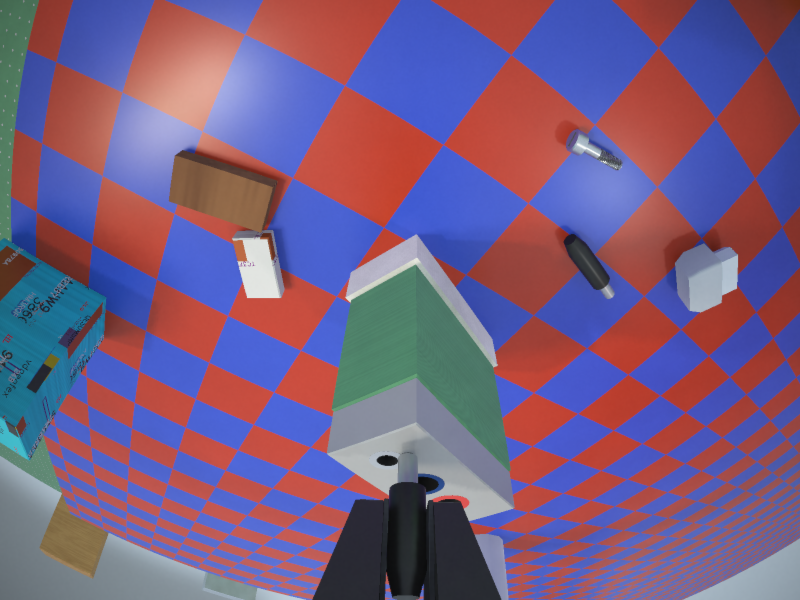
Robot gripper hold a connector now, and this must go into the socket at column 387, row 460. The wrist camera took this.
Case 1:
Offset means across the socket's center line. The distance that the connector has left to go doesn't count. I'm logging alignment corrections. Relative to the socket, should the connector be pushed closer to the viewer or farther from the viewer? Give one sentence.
It should be pushed farther from the viewer.

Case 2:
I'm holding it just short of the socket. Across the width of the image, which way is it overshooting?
To the right.

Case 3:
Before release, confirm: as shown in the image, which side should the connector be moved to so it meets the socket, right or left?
Left
